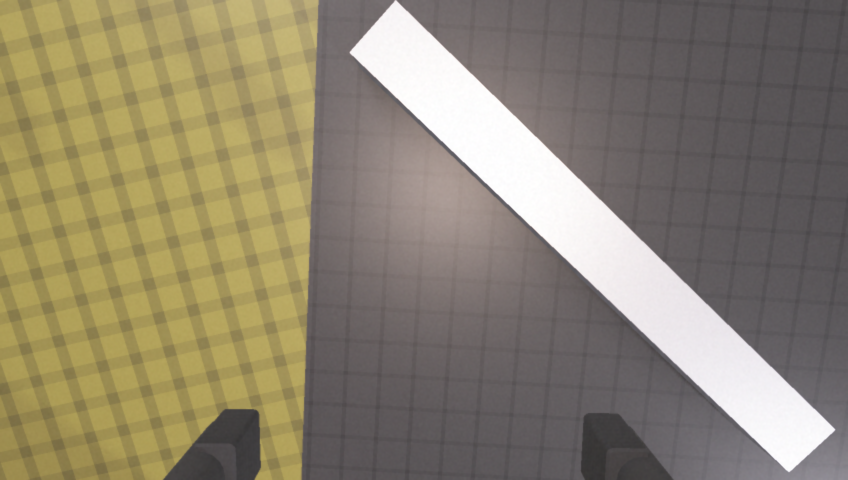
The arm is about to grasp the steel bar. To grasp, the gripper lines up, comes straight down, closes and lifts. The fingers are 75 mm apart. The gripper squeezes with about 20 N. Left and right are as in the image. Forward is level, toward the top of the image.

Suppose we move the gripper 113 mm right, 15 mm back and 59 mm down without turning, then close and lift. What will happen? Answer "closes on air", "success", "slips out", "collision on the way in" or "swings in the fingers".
swings in the fingers

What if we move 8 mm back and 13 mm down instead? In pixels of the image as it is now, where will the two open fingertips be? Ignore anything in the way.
(277, 445) and (565, 448)

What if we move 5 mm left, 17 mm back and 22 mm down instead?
(269, 458) and (537, 461)
